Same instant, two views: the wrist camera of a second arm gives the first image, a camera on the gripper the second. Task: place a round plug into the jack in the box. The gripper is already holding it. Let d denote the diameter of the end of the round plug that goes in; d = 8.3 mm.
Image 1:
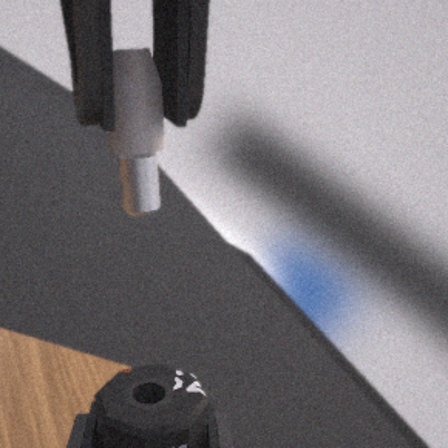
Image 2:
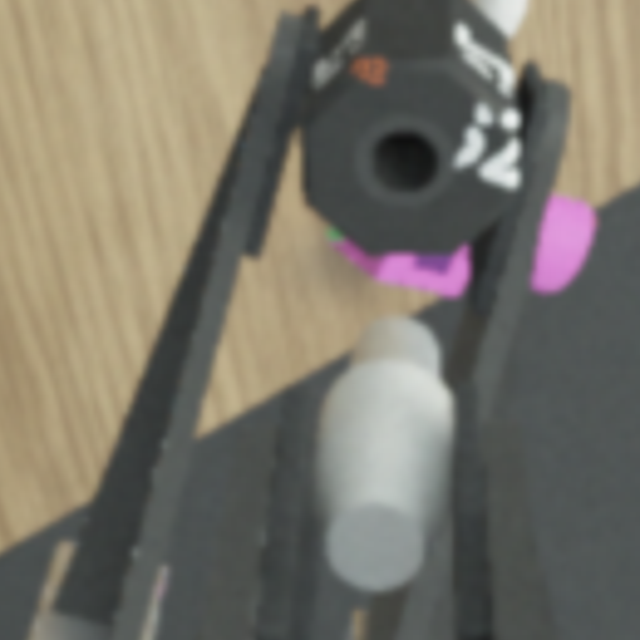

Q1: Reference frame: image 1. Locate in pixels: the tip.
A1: (141, 212)
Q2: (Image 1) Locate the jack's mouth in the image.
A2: (149, 393)
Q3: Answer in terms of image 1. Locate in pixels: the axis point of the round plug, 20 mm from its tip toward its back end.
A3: (135, 120)
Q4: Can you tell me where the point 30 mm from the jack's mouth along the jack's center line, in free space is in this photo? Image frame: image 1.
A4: (146, 288)
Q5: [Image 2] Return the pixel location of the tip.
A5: (396, 349)
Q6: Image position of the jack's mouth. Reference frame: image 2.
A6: (404, 161)
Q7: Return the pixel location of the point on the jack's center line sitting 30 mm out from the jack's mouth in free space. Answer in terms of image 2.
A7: (399, 281)
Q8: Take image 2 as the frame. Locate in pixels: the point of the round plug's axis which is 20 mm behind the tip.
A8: (385, 455)
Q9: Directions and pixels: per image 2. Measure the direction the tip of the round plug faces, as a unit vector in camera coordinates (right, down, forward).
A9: [0.05, -0.25, 0.97]
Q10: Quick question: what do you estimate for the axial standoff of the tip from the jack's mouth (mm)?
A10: 48
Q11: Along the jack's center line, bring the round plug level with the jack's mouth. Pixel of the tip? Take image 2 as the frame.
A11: (404, 144)
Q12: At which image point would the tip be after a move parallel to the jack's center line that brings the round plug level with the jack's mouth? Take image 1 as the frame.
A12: (147, 387)
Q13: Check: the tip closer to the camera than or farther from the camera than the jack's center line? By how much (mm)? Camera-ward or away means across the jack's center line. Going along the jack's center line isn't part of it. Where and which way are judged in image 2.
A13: 2 mm closer
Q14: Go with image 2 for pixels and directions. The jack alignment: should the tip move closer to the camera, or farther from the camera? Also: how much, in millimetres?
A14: 2 mm farther
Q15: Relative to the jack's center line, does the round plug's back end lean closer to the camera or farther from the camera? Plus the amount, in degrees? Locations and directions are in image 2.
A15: 4° closer
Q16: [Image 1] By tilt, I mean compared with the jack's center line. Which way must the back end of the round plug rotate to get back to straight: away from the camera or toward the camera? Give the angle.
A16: Toward the camera, 4°
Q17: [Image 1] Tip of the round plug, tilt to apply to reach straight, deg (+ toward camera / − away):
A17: -4°
